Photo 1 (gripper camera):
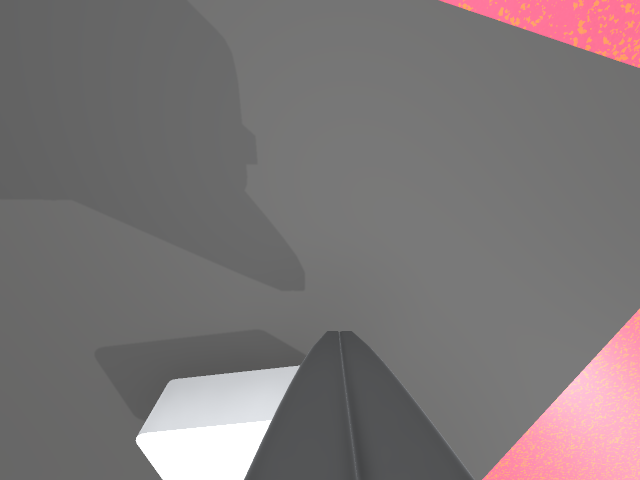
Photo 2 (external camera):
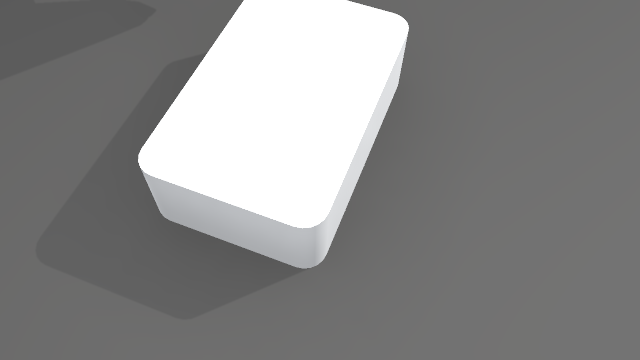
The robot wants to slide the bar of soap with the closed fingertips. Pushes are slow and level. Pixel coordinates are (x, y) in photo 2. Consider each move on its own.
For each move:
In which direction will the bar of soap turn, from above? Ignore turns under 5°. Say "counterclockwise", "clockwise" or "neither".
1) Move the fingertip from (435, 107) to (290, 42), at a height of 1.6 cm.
counterclockwise
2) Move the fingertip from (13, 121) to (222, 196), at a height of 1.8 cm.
counterclockwise
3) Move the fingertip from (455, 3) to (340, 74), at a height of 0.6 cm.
neither
